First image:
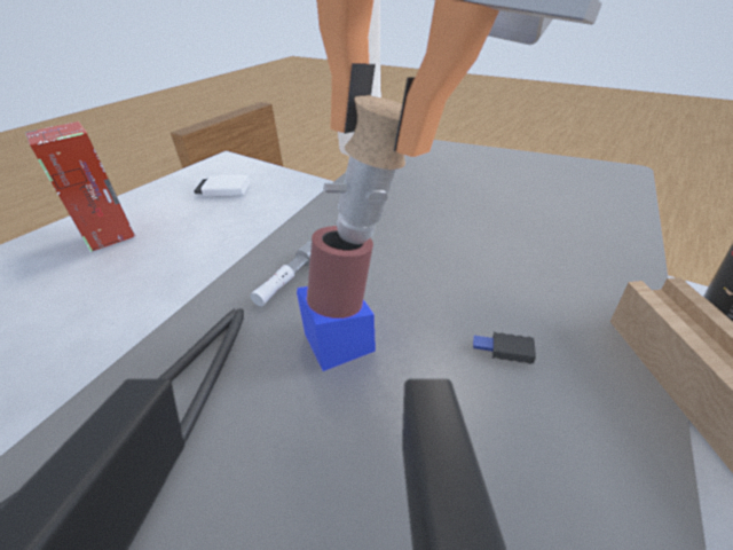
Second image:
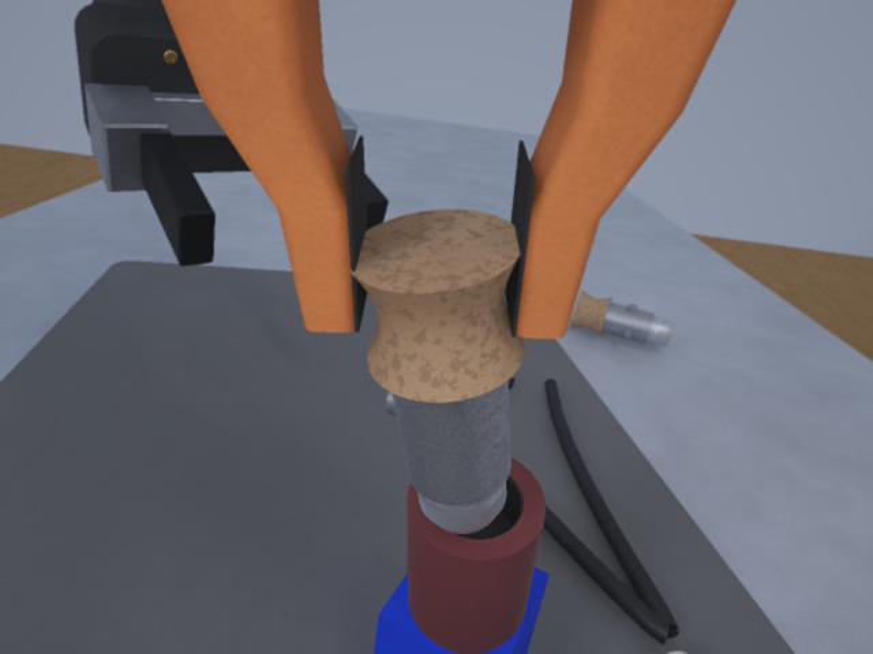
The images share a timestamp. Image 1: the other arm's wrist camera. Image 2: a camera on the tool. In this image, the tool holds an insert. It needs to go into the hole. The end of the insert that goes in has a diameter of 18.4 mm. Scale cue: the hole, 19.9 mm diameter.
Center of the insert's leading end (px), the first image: (353, 235)
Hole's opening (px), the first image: (342, 240)
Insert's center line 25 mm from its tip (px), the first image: (365, 189)
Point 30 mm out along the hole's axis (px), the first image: (350, 181)
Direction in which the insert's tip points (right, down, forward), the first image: [-0.25, 0.76, 0.59]
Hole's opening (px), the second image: (476, 498)
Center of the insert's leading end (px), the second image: (463, 505)
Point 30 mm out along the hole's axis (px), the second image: (486, 396)
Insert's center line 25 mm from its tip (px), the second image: (453, 419)
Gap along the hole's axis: 3 mm
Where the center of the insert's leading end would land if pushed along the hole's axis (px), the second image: (463, 512)
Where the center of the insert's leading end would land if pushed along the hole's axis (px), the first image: (352, 240)
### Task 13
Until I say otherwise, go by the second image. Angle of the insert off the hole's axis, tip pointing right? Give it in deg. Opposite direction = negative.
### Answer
+7
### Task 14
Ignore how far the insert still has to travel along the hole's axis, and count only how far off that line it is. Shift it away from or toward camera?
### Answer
Away
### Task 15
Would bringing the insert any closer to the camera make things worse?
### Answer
Yes
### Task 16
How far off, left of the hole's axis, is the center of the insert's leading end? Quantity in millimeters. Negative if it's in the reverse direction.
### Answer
+3
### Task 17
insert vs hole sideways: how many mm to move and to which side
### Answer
3 mm, right
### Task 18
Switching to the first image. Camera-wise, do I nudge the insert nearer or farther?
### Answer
nearer
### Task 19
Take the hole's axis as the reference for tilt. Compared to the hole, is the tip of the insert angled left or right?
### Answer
Left.
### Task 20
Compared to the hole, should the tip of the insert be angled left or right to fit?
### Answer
Right.
